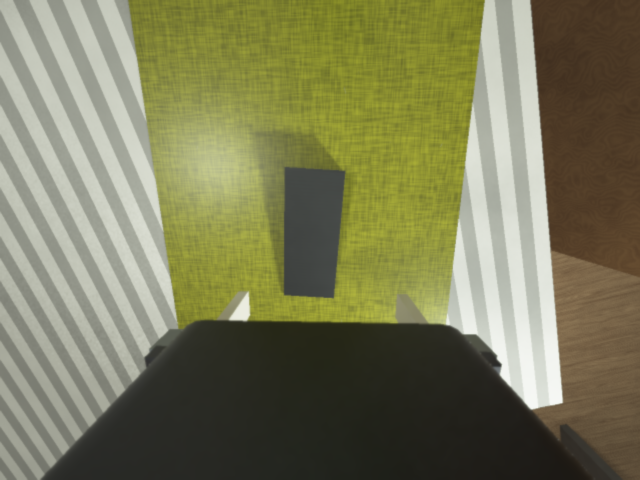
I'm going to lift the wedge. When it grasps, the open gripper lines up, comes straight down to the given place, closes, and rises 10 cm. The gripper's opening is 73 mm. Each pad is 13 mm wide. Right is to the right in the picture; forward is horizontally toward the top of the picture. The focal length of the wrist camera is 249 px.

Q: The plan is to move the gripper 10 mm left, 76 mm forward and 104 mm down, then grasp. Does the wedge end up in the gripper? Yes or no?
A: No

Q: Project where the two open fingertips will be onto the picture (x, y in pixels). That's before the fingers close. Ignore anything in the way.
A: (267, 160) and (355, 161)

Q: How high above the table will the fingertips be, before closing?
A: 8 mm

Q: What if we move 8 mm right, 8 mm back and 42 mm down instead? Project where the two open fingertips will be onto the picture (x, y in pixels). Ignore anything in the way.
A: (280, 282) and (388, 284)

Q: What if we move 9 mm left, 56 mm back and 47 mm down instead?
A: (261, 341) and (360, 343)

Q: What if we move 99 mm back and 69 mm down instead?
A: (280, 370) and (365, 372)

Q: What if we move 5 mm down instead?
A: (252, 297) and (392, 299)

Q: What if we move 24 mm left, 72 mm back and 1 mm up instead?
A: (214, 419) and (344, 421)

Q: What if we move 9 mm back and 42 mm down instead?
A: (268, 285) and (377, 286)

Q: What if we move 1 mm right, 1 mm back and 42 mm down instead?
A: (269, 274) and (378, 275)

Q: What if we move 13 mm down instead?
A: (256, 291) and (388, 293)
